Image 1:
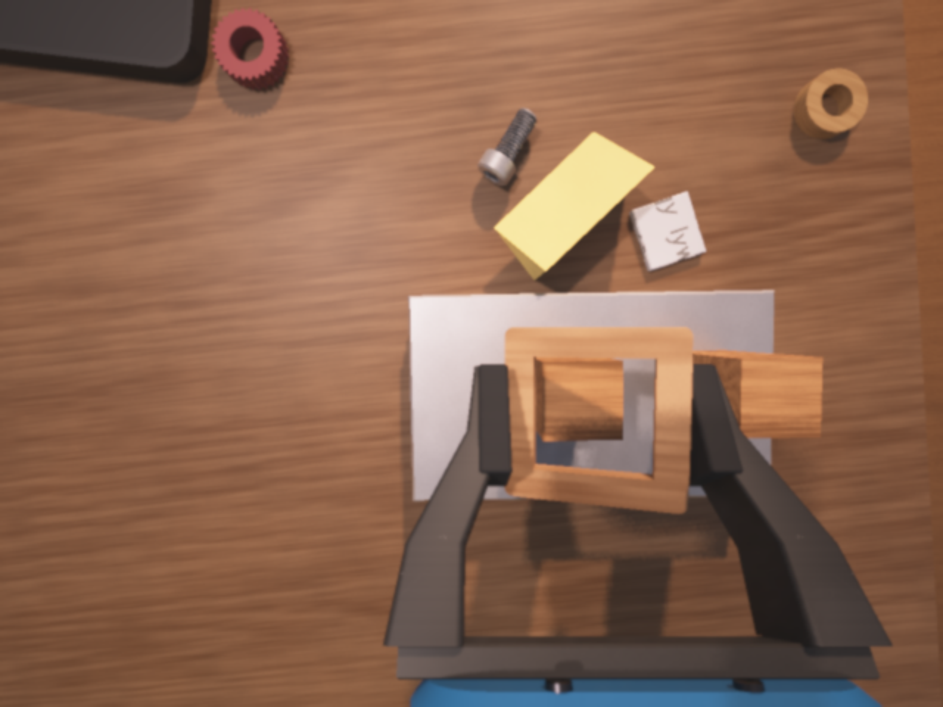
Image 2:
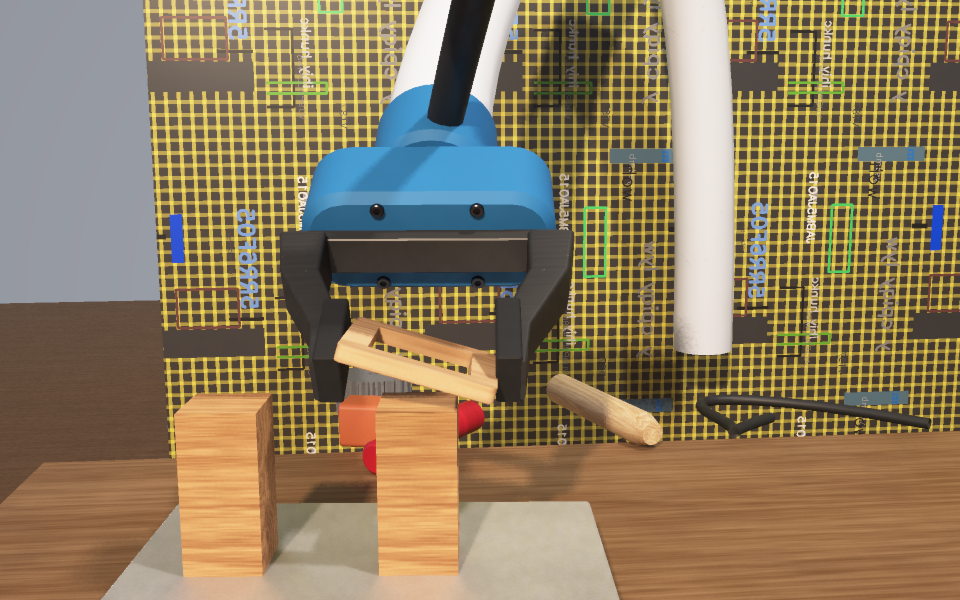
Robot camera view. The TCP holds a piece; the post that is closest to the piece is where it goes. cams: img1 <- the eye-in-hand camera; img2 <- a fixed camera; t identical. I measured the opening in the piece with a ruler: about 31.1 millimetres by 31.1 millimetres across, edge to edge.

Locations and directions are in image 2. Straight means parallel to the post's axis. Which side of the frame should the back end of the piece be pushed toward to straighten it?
Left
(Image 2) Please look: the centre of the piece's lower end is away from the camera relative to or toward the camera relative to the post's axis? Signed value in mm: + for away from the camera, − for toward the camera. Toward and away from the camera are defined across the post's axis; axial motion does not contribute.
1.5
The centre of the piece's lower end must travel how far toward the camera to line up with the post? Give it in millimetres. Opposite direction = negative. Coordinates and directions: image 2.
1.5
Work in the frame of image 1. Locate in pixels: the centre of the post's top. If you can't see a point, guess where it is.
(583, 401)
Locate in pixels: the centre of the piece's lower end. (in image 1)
(592, 413)
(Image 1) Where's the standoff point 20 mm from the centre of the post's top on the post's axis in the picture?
(602, 413)
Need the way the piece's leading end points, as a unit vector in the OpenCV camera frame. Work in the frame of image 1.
[0.28, -0.06, 0.96]
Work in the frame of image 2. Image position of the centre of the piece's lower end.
(418, 365)
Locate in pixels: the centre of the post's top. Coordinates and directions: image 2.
(418, 402)
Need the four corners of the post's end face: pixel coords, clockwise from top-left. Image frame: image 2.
(382, 392), (458, 391), (456, 412), (375, 413)
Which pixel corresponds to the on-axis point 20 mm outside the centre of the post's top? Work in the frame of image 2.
(417, 338)
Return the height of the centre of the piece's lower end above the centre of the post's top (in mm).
11.2
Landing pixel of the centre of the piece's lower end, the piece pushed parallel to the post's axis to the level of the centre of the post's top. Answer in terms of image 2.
(419, 400)
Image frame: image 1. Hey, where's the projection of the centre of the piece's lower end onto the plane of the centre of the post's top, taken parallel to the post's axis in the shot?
(582, 406)
